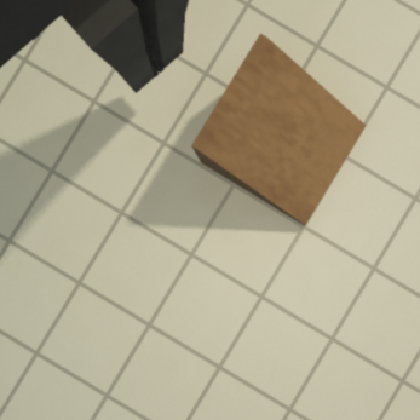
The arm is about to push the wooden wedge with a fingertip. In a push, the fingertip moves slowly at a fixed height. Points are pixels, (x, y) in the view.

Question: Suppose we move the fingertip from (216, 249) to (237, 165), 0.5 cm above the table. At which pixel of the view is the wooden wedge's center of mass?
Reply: (269, 130)

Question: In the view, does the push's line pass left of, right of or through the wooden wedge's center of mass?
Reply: Left of it

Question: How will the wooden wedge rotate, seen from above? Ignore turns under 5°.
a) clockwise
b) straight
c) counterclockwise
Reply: a
